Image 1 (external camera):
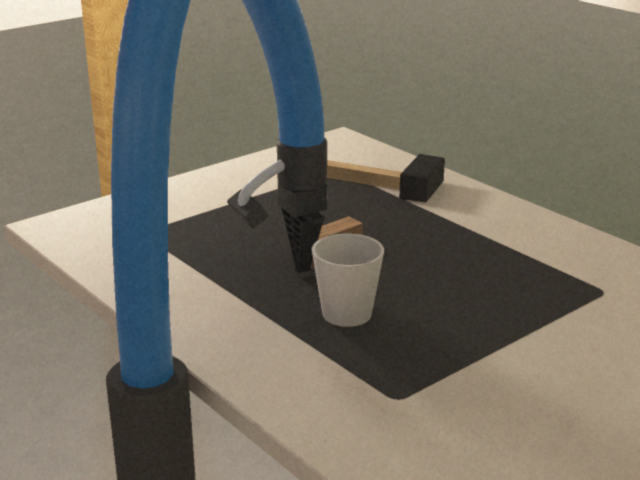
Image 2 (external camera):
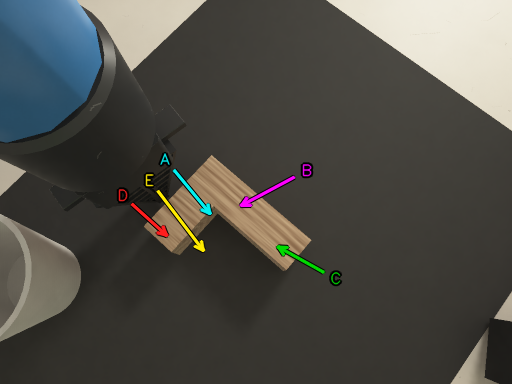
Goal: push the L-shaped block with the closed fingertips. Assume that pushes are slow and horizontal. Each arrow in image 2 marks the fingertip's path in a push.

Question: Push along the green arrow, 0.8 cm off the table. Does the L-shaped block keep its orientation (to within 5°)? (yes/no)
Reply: yes
